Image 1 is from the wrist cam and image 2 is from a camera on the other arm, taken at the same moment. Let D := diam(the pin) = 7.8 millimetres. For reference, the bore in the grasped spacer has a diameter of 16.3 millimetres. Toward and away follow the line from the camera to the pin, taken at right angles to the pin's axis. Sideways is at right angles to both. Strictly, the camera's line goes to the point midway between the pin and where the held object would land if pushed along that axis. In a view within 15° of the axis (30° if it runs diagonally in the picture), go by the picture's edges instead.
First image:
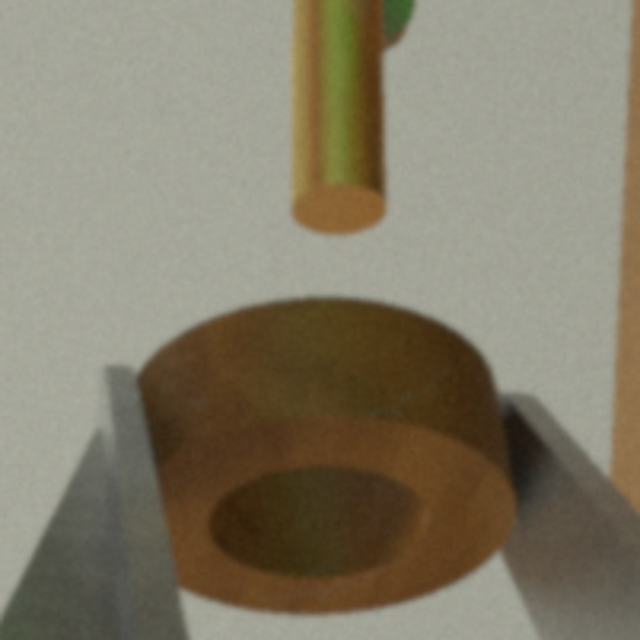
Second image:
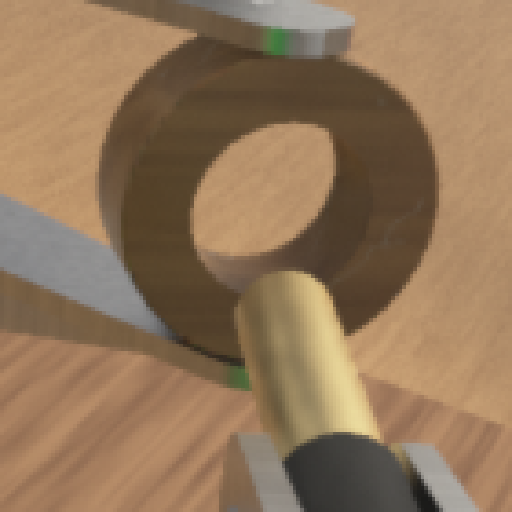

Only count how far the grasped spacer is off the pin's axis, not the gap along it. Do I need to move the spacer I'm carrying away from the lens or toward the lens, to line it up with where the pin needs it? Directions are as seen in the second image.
I need to move it away from the lens.
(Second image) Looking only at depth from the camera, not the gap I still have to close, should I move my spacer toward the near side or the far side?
Toward the far side.
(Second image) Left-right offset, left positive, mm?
-3 mm
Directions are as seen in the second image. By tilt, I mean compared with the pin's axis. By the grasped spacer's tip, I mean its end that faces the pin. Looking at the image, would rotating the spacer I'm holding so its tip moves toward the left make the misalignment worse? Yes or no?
No
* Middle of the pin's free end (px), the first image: [338, 210]
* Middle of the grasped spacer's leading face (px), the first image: [308, 407]
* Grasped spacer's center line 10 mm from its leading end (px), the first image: [316, 515]
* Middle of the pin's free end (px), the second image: [284, 315]
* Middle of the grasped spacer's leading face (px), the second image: [282, 212]
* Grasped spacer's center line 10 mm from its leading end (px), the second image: [251, 176]
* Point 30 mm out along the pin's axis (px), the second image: [244, 185]
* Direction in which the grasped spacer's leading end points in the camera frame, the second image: [0.13, 0.43, -0.89]
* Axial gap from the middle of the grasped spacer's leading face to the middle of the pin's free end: 18 mm
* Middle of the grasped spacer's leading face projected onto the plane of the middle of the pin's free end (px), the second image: [310, 292]
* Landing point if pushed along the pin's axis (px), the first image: [308, 219]
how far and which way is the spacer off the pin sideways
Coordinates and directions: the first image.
2 mm left
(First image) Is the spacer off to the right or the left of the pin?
It's off to the left.
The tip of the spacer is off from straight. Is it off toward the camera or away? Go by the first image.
away
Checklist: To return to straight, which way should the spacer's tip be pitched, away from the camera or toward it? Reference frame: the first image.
The tip should be pitched 8.4° toward the camera.
